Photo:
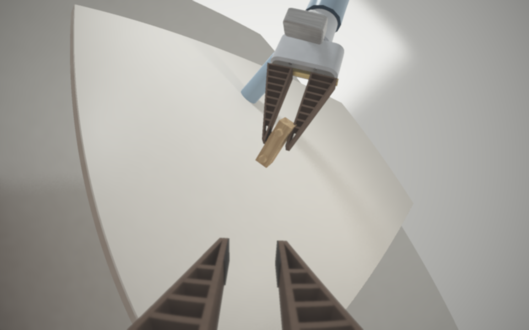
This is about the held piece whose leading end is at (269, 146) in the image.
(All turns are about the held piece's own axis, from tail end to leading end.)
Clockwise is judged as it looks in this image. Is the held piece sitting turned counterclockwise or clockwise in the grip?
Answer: clockwise
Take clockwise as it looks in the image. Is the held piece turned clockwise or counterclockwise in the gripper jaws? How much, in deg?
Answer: 19° clockwise
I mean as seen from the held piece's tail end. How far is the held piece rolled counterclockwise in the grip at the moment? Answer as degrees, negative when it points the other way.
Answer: 19
